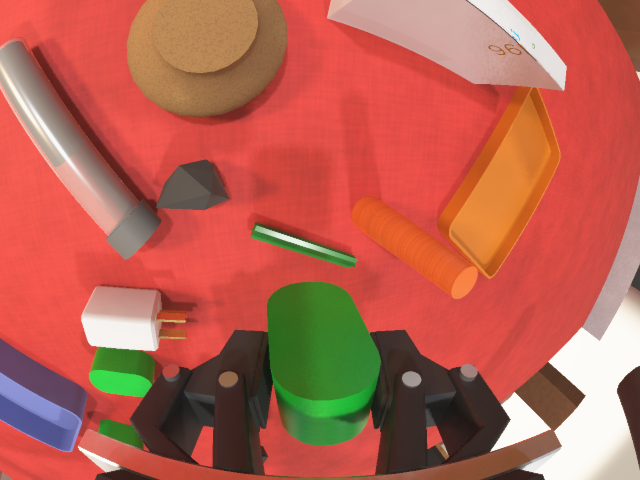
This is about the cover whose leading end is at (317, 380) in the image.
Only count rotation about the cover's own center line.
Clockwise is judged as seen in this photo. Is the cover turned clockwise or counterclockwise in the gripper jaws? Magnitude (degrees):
Counterclockwise, 11°
